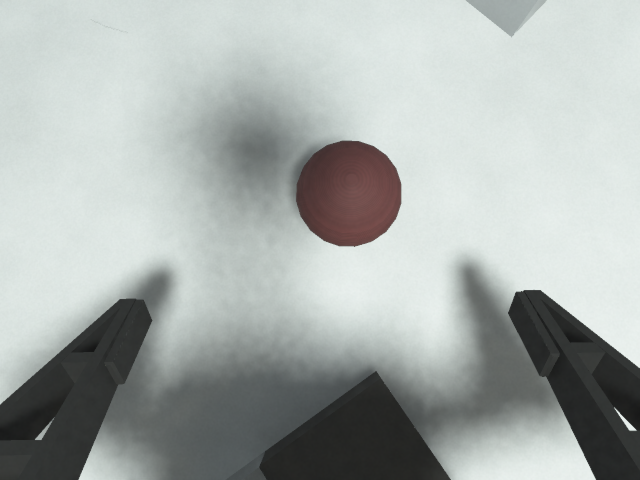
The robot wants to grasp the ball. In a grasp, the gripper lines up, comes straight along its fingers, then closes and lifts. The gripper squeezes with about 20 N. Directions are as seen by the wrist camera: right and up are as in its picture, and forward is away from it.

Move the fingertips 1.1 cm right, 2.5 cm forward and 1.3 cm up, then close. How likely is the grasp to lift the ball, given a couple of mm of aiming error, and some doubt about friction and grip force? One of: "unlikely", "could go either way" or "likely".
unlikely
